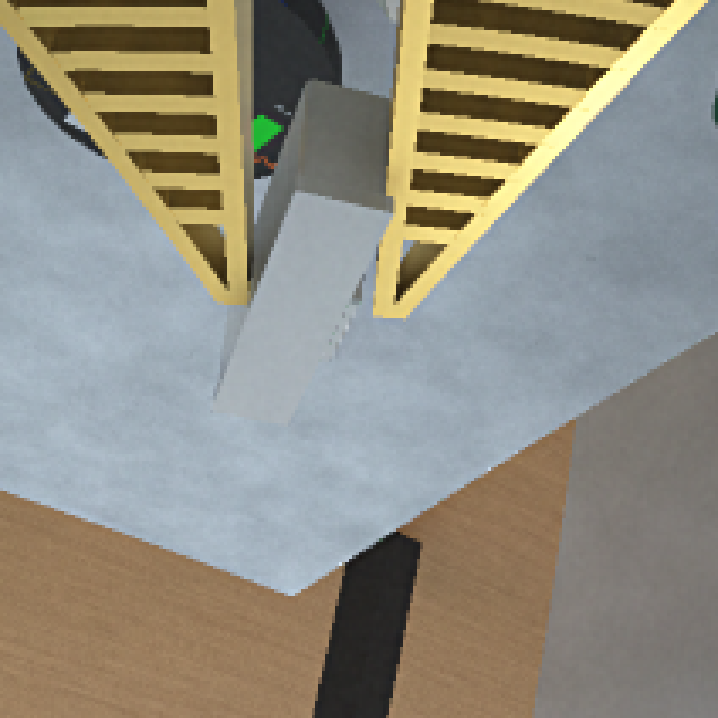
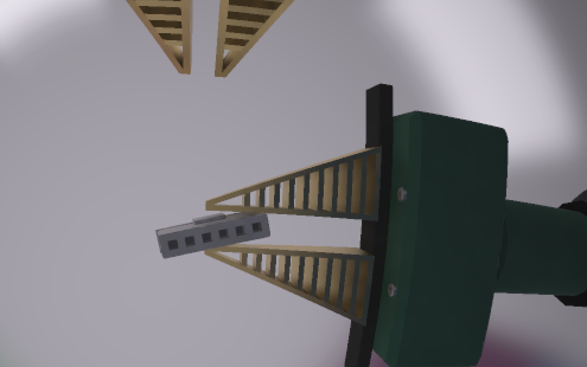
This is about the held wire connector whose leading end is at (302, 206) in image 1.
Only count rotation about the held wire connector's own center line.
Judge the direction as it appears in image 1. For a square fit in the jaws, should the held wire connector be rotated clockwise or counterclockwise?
Counterclockwise
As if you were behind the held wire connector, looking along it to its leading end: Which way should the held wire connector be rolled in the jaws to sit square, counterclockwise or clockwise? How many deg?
Counterclockwise, 13°
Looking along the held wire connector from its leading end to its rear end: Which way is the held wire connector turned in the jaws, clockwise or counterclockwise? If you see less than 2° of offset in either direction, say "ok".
Counterclockwise
